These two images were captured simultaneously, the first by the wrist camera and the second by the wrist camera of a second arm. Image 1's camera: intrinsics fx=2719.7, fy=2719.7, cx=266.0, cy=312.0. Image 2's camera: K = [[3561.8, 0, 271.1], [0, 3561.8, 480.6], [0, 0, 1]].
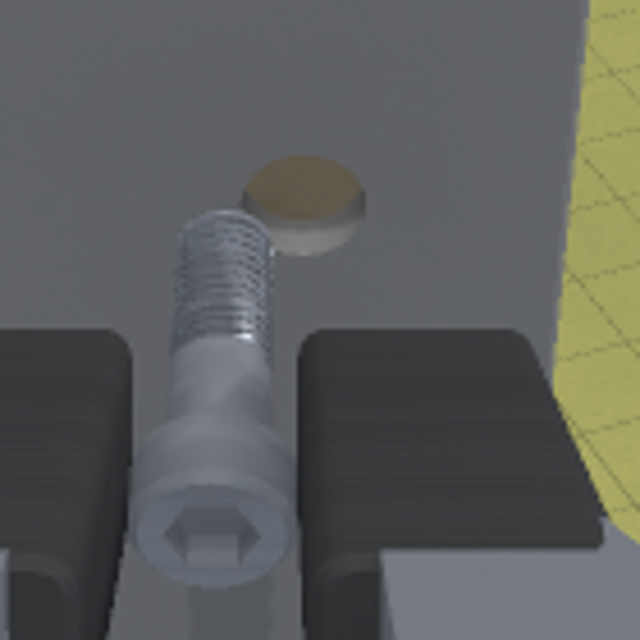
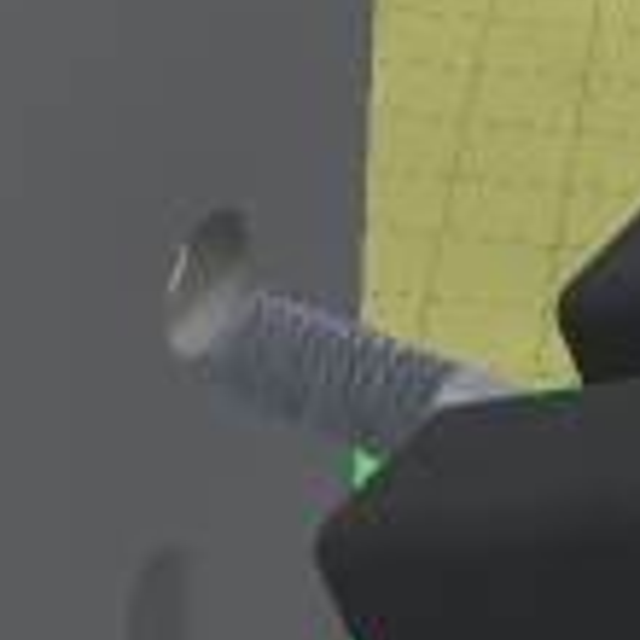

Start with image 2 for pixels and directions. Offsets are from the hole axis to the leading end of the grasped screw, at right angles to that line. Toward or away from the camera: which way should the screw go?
Away from the camera
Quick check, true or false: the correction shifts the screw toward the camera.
False
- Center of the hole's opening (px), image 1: x=303, y=205
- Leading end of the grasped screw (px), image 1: x=225, y=244
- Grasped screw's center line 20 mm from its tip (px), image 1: x=212, y=530
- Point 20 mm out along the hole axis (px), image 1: x=307, y=467
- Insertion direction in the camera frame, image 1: [0.00, -0.64, 0.77]
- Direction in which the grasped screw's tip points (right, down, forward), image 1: [0.02, -0.66, 0.75]
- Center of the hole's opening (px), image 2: x=207, y=283
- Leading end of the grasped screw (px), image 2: x=245, y=341
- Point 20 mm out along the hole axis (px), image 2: x=633, y=430
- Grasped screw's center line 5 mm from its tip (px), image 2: x=350, y=384
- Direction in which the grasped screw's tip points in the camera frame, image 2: [-0.84, -0.35, 0.40]
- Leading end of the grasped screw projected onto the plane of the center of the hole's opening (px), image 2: x=156, y=310
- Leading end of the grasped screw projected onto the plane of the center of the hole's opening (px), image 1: x=226, y=192
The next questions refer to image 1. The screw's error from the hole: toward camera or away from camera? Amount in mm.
Toward camera, 1 mm.
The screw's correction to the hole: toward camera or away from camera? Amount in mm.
Away from camera, 1 mm.
